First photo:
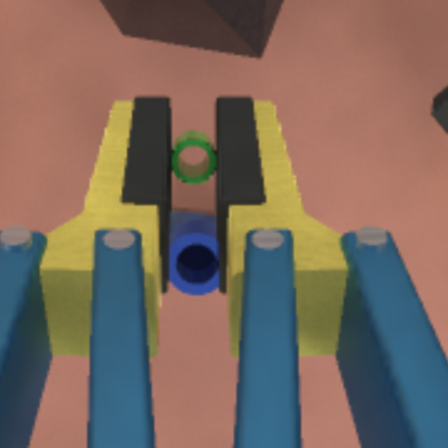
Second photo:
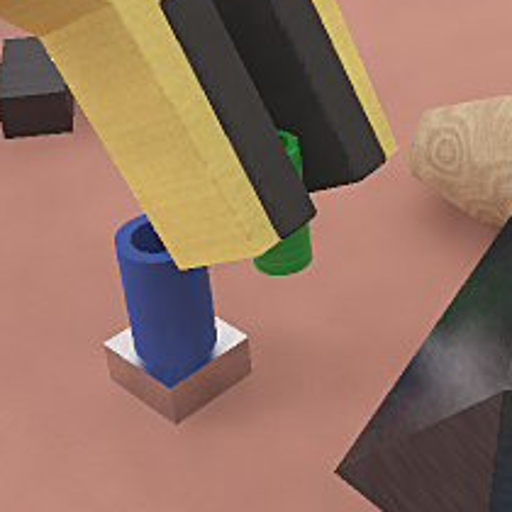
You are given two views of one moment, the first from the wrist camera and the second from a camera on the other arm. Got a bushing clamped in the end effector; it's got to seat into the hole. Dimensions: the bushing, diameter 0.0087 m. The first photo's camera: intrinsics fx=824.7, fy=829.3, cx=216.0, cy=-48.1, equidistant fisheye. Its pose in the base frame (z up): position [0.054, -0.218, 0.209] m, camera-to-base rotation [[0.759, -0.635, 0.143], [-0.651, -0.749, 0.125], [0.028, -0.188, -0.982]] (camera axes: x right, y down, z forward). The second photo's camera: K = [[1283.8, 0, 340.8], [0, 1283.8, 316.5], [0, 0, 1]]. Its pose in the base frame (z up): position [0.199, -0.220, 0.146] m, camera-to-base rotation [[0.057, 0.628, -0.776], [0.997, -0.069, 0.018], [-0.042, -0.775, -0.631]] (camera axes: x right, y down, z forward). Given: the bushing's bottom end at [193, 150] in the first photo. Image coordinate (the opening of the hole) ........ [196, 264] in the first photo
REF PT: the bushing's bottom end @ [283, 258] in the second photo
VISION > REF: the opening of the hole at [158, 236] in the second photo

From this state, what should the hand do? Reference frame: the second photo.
Tilt the bushing's tail end 2 deg to the right and 2 deg nearer to the camera, pivoting on its tip. Shift the bushing 18.1 mm to the left and 17.5 mm further from the camera. Then push it straight in.
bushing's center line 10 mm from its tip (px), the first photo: [193, 156]
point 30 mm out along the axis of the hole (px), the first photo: [197, 294]
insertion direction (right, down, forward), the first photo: [-0.03, 0.19, 0.98]
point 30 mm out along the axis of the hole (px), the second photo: [131, 64]
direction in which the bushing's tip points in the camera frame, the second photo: [0.09, 0.79, 0.60]
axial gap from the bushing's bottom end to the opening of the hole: 5.7 mm
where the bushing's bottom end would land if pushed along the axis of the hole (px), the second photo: [285, 289]
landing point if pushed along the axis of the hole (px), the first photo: [193, 149]
